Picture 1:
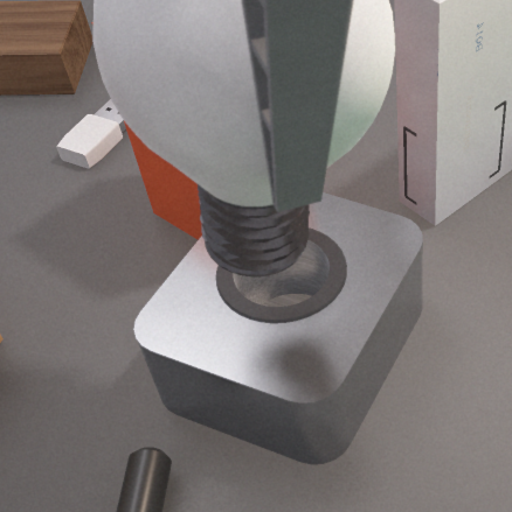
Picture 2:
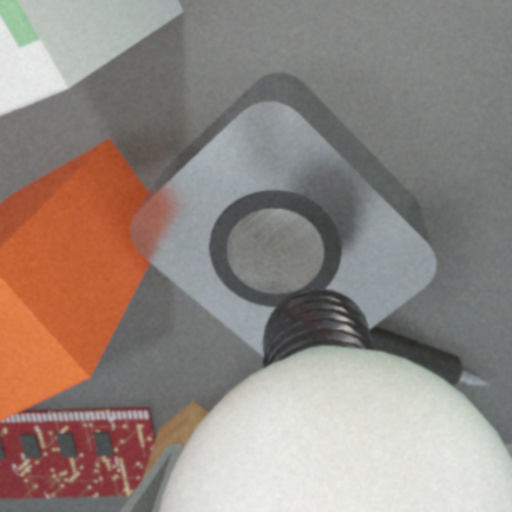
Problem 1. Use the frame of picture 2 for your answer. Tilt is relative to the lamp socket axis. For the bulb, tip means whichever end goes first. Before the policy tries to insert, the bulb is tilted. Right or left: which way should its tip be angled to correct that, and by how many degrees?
Right, 5 degrees
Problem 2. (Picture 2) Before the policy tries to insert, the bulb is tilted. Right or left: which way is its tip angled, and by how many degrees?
Left, 5 degrees
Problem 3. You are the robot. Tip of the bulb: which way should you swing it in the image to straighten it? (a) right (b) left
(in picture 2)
a
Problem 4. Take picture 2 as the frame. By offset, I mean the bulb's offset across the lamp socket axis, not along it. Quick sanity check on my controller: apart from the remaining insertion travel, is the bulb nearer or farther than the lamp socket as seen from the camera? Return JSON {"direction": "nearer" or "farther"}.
{"direction": "farther"}
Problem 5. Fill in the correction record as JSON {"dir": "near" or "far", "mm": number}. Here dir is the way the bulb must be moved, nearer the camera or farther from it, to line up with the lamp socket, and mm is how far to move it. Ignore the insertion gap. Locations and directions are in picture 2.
{"dir": "near", "mm": 6}
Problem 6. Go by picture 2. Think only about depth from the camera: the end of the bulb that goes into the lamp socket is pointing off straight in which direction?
Away from the camera
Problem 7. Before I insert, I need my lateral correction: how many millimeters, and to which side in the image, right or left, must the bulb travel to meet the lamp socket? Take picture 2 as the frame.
13 mm, left
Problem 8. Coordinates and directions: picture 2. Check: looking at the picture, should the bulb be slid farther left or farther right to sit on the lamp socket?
Farther left
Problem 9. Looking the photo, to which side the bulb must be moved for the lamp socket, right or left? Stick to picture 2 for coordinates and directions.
Left
